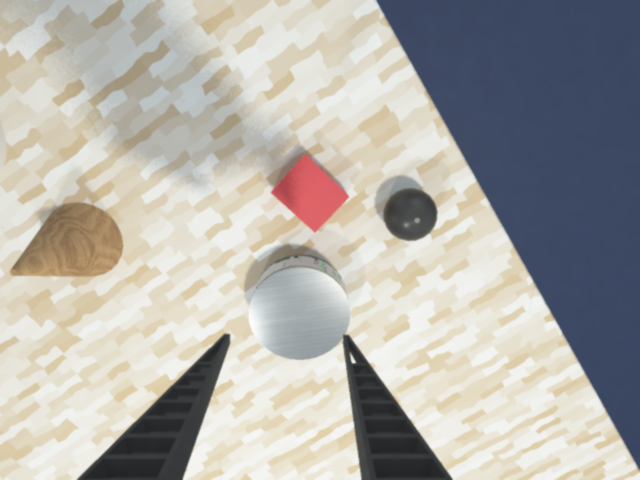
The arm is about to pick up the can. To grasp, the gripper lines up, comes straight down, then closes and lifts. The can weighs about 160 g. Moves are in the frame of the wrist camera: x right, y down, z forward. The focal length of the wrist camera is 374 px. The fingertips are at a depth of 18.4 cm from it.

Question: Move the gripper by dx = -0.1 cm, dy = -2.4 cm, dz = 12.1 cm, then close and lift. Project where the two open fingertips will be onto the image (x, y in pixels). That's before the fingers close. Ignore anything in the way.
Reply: (265, 269) and (333, 270)

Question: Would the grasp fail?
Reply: Yes

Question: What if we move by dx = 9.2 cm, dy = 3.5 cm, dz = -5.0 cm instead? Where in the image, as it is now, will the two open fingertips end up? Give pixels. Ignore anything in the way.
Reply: (455, 474) and (606, 474)

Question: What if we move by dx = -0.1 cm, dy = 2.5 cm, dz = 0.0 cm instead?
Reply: (229, 388) and (341, 389)
